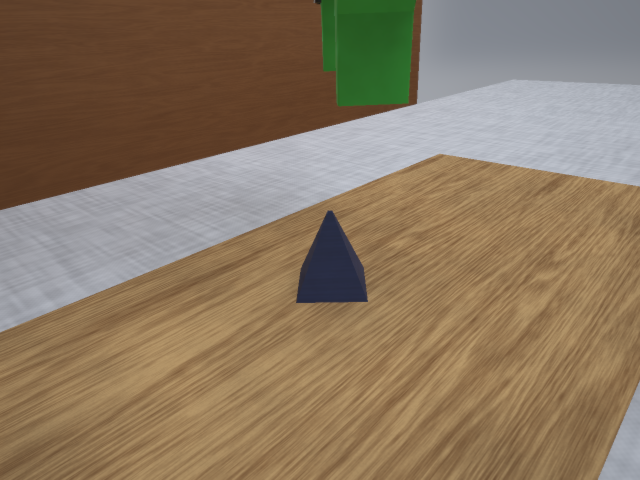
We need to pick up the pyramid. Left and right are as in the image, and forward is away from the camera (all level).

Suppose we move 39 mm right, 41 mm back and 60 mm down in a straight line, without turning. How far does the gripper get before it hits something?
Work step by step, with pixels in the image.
Path of the gripper's tip: (353, 81) to (462, 254)
Height above the table: 96 mm to 36 mm
Nothing is in the way.
Answer: All the way
